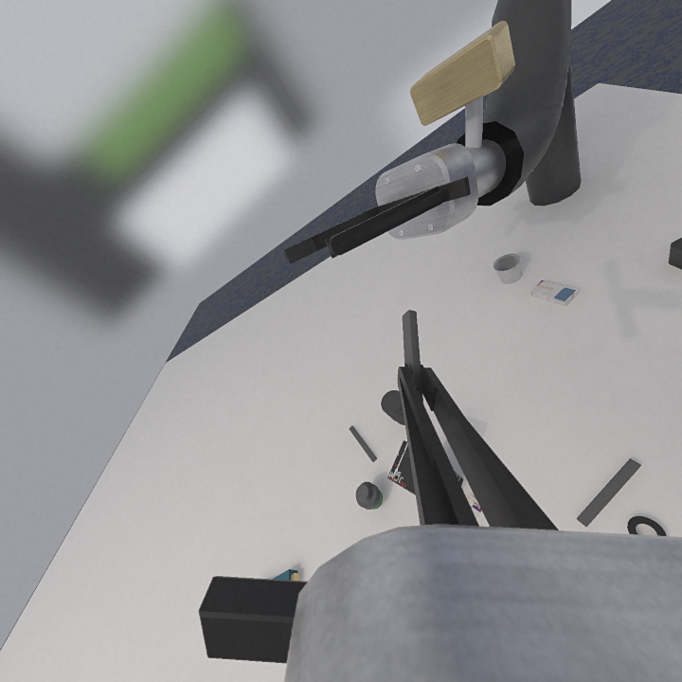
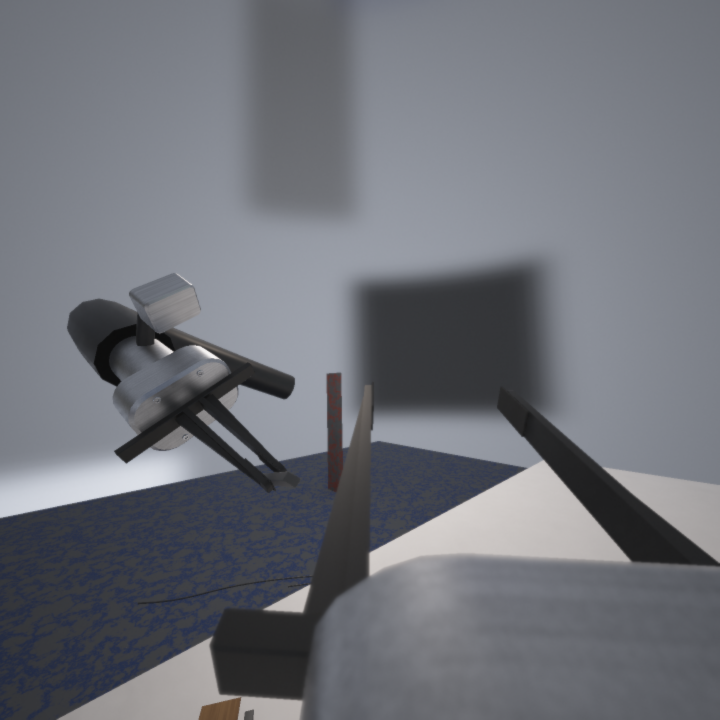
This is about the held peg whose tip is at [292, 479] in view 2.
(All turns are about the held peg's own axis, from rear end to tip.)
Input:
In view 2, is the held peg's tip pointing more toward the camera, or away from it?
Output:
Toward

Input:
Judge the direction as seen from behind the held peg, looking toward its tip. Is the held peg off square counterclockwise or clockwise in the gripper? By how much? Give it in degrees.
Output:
Clockwise, 19 degrees

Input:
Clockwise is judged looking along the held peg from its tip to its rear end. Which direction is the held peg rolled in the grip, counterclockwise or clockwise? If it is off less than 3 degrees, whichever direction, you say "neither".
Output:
Counterclockwise
